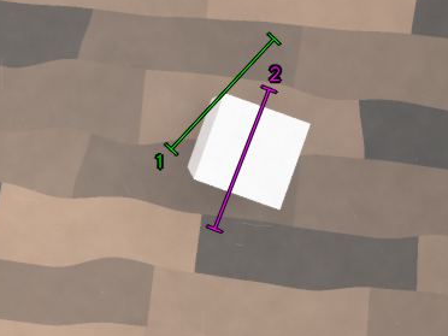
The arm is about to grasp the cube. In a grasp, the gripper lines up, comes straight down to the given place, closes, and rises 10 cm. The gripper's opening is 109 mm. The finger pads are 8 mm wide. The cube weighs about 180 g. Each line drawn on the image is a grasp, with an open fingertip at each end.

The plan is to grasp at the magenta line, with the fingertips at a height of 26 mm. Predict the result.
It's held firmly, and lifts cleanly.
